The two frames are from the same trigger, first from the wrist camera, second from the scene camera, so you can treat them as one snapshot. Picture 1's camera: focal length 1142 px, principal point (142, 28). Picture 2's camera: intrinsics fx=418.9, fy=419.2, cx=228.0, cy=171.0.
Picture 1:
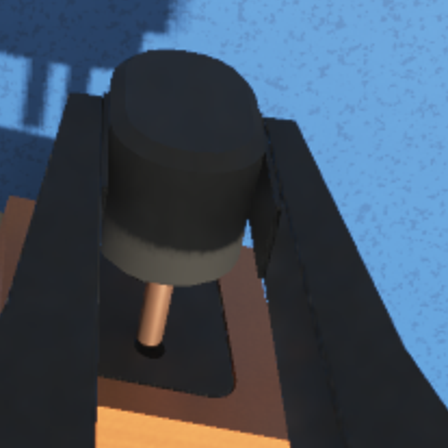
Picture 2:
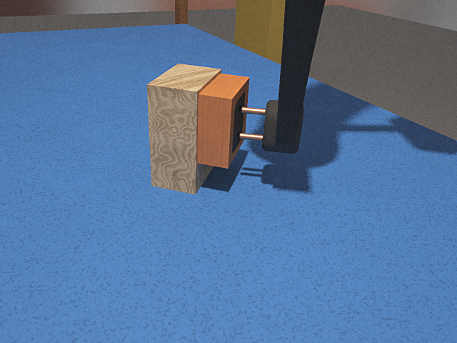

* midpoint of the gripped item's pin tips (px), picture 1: (147, 300)
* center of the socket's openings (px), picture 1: (146, 307)
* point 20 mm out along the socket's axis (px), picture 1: (181, 216)
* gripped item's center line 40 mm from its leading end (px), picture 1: (187, 102)
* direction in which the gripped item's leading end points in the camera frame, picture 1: [-0.16, 0.88, 0.44]
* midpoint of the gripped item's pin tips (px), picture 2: (240, 123)
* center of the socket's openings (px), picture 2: (238, 122)
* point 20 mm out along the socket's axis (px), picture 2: (267, 126)
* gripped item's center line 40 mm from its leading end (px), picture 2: (298, 128)
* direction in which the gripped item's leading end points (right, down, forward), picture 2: [-0.99, -0.11, 0.08]
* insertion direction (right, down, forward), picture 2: [-0.96, -0.17, 0.20]
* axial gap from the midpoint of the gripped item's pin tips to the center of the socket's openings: 1 mm
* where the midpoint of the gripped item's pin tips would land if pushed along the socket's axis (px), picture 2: (238, 122)
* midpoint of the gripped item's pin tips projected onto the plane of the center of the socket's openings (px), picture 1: (145, 306)

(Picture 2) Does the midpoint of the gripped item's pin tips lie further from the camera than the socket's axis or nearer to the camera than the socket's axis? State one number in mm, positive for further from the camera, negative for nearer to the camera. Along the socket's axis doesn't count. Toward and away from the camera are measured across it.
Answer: 0

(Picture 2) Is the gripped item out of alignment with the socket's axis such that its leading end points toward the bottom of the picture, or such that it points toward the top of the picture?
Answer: down

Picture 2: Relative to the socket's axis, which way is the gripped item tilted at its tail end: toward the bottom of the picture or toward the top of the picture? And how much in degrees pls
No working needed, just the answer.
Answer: up, 3°

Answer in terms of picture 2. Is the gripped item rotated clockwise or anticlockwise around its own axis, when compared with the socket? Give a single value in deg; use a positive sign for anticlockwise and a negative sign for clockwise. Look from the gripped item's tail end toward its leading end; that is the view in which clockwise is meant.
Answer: -2

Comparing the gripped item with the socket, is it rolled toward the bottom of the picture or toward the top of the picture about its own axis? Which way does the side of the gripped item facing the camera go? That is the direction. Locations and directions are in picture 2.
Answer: up

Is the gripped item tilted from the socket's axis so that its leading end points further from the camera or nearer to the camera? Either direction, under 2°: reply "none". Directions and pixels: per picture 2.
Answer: nearer
